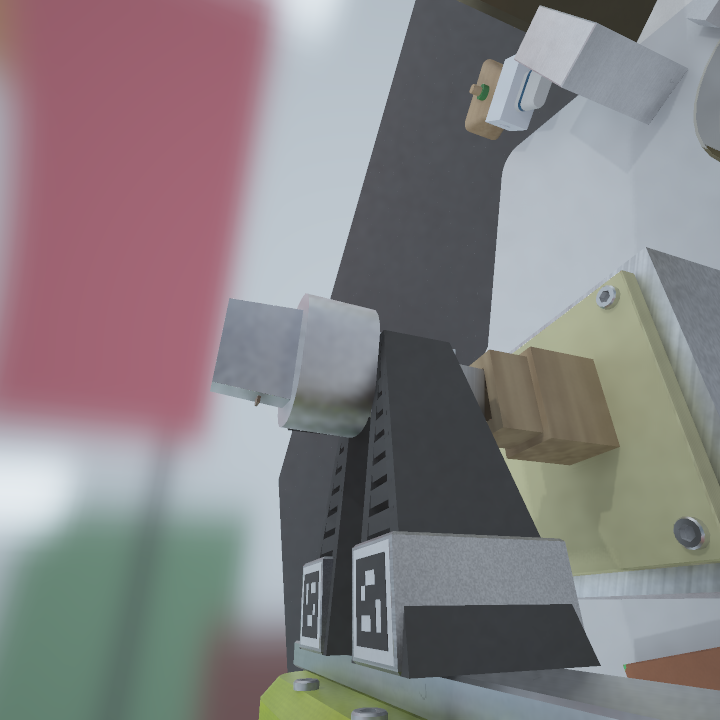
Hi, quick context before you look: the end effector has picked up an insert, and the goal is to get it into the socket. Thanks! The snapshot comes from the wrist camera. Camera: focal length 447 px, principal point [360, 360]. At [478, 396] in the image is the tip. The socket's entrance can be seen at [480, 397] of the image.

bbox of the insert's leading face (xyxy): [473, 371, 484, 421]
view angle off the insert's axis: 57.0°
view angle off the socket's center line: 56.5°
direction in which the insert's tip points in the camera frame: [0.93, 0.19, 0.30]
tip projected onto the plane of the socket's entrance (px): [480, 396]
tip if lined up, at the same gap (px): [478, 396]

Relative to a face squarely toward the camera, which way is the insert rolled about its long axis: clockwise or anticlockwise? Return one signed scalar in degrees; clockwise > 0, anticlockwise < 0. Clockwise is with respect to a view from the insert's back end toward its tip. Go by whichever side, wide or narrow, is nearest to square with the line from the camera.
-19.0

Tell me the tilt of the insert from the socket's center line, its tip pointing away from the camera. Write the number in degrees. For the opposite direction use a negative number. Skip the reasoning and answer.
-0.2

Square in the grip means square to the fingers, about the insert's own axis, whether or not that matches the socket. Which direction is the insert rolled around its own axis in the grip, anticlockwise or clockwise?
clockwise

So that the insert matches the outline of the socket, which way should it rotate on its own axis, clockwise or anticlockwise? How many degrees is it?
anticlockwise, 10.8°

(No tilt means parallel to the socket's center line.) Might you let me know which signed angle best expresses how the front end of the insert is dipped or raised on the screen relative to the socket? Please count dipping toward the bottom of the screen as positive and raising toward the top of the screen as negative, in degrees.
+2.1°

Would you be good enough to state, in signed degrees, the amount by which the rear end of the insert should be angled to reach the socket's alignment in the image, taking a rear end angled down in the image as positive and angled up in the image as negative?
+2.1°
